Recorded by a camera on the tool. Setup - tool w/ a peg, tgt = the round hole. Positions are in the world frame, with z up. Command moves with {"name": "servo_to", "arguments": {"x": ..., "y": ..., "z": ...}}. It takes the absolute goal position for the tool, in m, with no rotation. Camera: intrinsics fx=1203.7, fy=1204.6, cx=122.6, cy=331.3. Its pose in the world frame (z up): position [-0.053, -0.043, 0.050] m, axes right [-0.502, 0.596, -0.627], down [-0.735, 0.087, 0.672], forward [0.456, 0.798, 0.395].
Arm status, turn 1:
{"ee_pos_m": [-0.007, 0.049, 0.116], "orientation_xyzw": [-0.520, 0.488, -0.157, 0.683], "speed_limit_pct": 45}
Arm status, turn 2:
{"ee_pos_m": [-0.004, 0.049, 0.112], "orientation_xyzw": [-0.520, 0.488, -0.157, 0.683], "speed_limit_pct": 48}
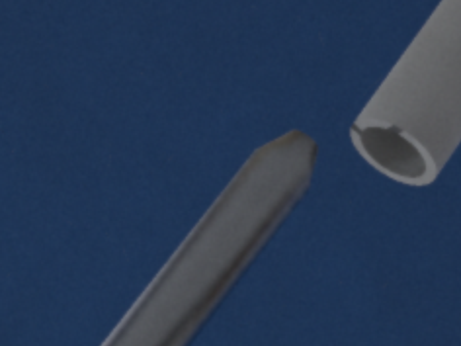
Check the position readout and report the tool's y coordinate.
0.049 m
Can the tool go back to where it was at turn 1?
{"name": "servo_to", "arguments": {"x": -0.007, "y": 0.049, "z": 0.116}}
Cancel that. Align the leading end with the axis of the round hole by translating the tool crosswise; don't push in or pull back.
{"name": "servo_to", "arguments": {"x": -0.011, "y": 0.053, "z": 0.111}}
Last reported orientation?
[-0.520, 0.488, -0.157, 0.683]
